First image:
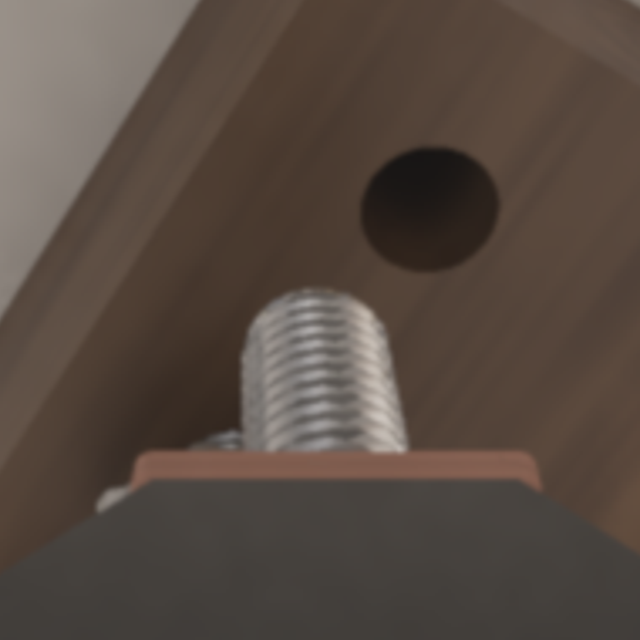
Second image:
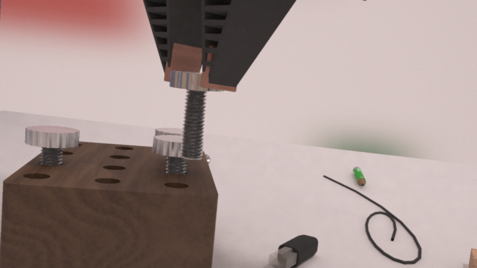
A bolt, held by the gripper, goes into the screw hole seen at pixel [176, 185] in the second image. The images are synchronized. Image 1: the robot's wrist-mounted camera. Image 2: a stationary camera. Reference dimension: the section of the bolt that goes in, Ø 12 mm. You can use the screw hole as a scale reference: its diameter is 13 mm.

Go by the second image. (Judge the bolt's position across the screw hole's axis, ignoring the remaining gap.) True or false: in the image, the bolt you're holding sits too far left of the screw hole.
False
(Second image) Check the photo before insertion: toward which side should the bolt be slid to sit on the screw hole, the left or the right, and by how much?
The left, 6.4 mm
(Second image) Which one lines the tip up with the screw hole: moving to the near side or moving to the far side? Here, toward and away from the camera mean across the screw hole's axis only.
Near side
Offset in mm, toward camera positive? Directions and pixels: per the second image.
-10.9 mm
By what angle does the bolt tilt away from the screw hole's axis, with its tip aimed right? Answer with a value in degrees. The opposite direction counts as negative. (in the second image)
0
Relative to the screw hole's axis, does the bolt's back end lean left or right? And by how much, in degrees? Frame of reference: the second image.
0°
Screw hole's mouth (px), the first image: (429, 210)
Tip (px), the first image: (315, 347)
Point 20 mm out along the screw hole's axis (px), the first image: (468, 333)
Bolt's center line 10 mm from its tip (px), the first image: (323, 423)
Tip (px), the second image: (190, 158)
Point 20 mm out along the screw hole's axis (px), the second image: (179, 147)
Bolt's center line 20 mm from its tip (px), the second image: (193, 121)
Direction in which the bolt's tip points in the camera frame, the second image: [-0.09, 0.99, 0.12]
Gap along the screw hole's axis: 13.0 mm
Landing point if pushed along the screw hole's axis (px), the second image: (188, 181)
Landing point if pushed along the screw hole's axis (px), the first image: (306, 266)
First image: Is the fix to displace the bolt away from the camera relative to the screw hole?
No
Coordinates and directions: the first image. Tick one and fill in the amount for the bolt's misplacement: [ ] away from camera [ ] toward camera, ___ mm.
Away from camera, 3.2 mm
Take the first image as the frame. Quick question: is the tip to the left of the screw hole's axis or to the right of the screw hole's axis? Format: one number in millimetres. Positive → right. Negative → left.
-12.2
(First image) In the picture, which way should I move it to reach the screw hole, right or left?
right
